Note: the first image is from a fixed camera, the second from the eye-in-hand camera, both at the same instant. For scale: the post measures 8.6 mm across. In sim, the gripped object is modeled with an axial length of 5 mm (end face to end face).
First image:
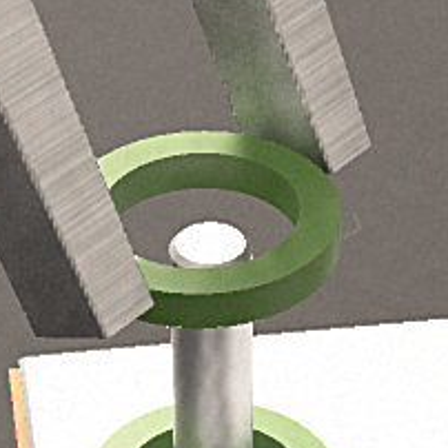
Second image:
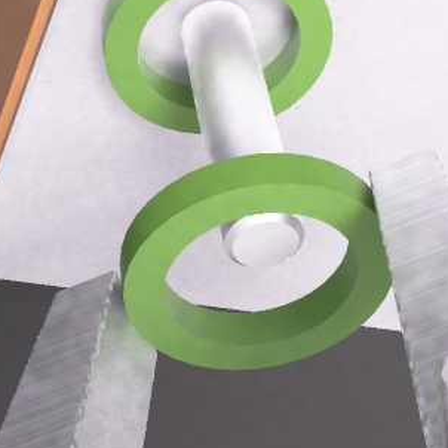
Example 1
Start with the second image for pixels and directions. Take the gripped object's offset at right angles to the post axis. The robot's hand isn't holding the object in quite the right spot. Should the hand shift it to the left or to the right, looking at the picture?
It should shift it to the right.
